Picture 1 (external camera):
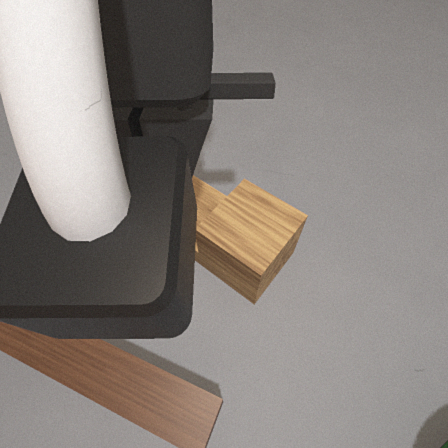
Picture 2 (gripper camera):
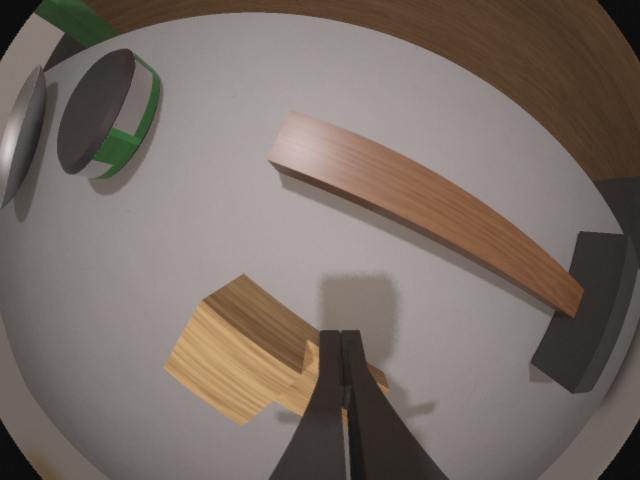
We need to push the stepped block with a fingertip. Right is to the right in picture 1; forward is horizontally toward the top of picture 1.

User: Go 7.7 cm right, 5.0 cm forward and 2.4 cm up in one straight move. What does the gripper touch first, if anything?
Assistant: The stepped block
